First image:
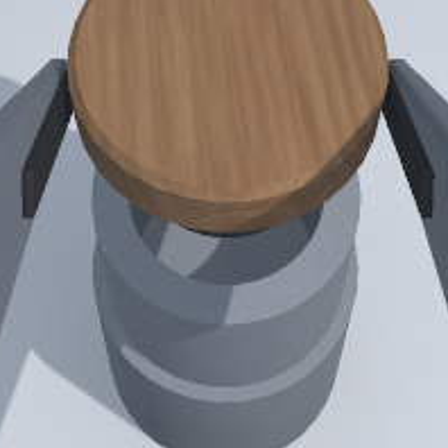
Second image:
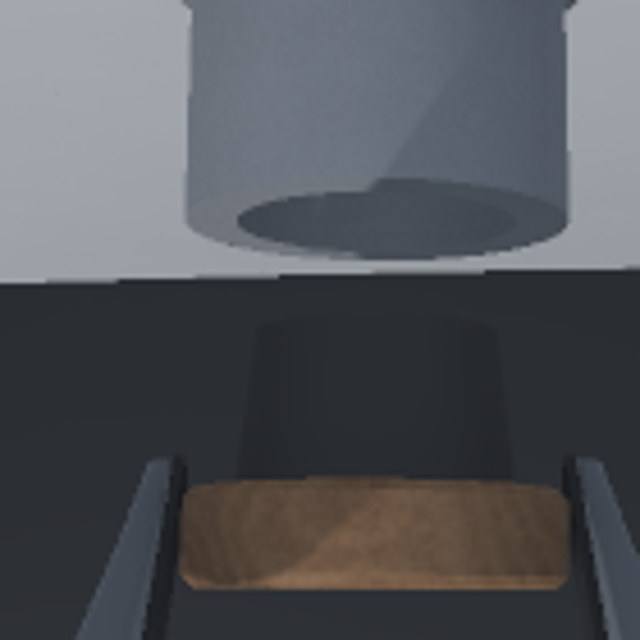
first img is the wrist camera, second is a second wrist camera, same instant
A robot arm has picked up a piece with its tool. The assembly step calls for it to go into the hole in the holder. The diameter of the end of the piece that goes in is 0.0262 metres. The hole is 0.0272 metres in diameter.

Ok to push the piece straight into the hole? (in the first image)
Yes. It's lined up and straight, so push it straight in.
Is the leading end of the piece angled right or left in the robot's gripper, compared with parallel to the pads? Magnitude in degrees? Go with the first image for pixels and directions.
0°
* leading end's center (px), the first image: [226, 151]
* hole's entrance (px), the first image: [226, 187]
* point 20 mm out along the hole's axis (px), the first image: [227, 113]
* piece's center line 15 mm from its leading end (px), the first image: [227, 90]
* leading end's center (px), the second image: [376, 333]
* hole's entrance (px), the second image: [376, 223]
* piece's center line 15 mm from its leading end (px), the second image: [375, 489]
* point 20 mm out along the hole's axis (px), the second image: [375, 428]
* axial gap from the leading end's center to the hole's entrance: 10.8 mm
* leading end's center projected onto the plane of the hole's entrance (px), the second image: [377, 223]
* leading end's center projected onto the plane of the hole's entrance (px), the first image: [226, 189]
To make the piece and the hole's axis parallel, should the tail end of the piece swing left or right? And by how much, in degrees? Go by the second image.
0°
